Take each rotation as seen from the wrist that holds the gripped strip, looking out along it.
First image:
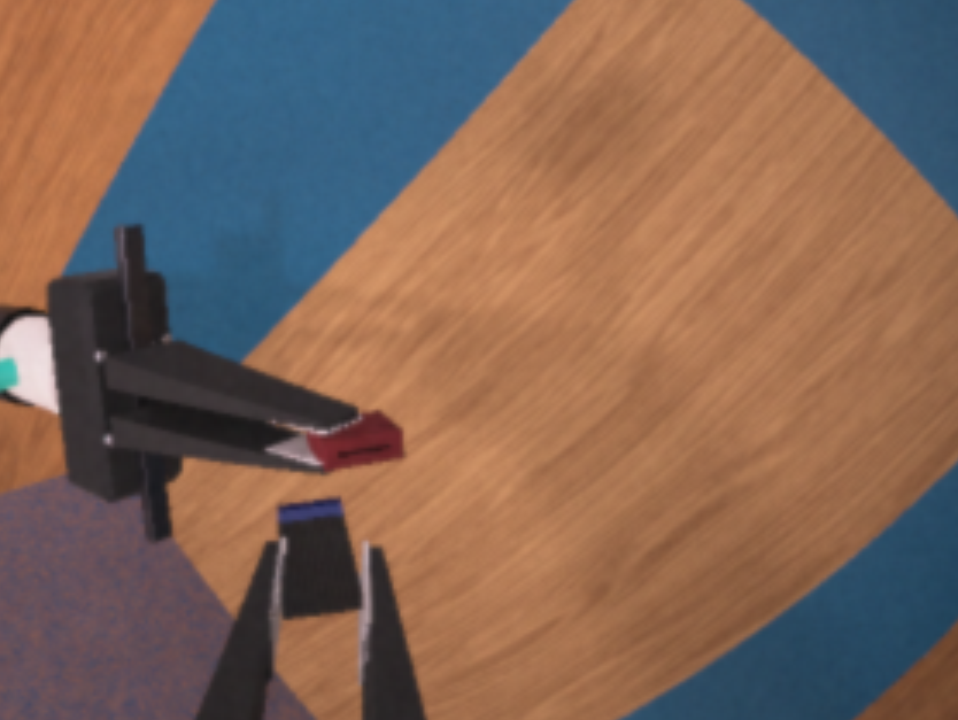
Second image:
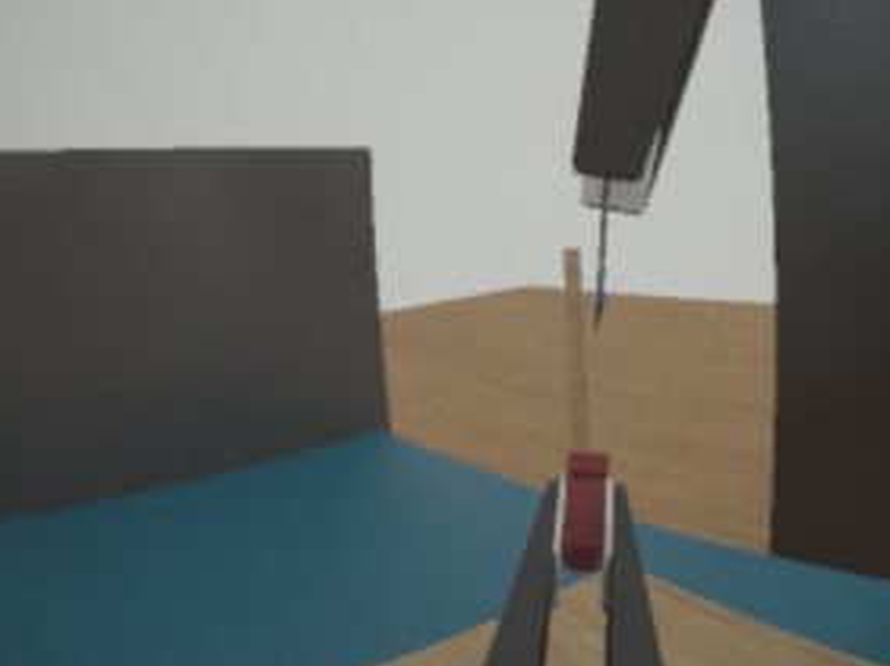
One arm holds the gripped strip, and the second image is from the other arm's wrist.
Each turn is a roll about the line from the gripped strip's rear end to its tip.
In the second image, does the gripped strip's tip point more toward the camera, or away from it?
toward

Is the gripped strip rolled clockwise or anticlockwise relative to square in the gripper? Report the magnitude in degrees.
anticlockwise, 10°
